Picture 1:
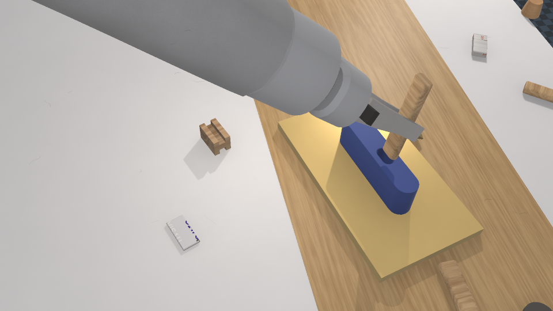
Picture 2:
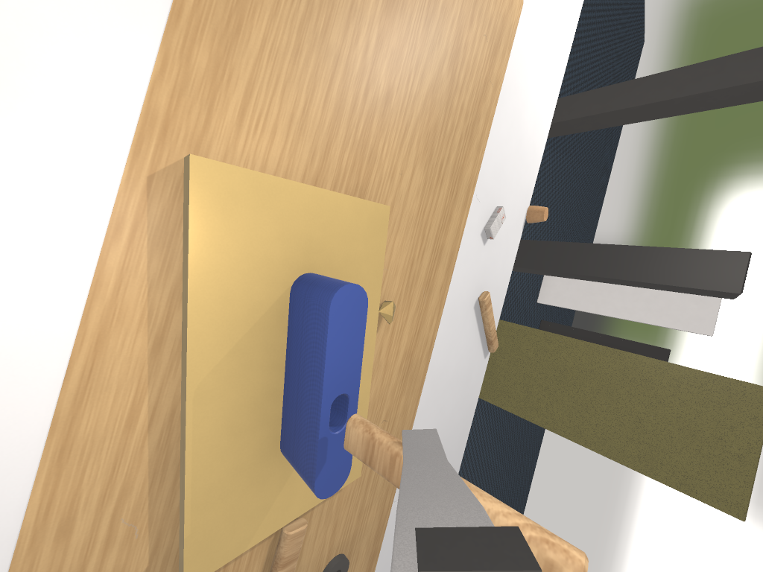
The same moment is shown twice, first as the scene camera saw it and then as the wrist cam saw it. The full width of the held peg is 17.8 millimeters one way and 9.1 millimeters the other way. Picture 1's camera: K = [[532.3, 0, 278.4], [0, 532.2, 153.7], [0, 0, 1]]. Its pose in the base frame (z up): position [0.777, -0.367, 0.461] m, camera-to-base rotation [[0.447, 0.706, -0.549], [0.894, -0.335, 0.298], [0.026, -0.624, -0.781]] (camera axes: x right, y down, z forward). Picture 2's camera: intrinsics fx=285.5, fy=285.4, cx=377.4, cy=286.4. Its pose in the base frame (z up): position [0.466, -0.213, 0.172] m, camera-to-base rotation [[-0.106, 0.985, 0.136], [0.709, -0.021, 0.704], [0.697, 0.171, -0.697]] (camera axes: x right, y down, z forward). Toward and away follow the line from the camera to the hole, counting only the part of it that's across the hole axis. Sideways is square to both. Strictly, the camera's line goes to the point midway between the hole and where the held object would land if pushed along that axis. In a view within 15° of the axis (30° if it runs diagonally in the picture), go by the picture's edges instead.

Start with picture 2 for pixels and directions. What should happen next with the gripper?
Swing the held peg's back end 5 deg toward the bottom of the picture and 6 deg toward the viewer, pivoting on its tip. Shift the held peg 3 mm toward the top of the picture and 3 mm toward the viewer. Then slide it straight in.
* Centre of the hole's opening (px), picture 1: (385, 155)
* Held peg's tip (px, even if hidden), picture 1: (389, 153)
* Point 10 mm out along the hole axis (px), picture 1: (387, 149)
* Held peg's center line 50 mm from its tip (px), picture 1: (407, 115)
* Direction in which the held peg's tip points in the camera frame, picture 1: [-0.15, 0.65, 0.75]
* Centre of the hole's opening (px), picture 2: (339, 413)
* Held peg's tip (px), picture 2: (350, 430)
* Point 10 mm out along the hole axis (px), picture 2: (352, 424)
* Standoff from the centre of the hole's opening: 9 mm
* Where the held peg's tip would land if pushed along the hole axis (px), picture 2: (339, 421)
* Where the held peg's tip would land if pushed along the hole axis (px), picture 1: (388, 159)
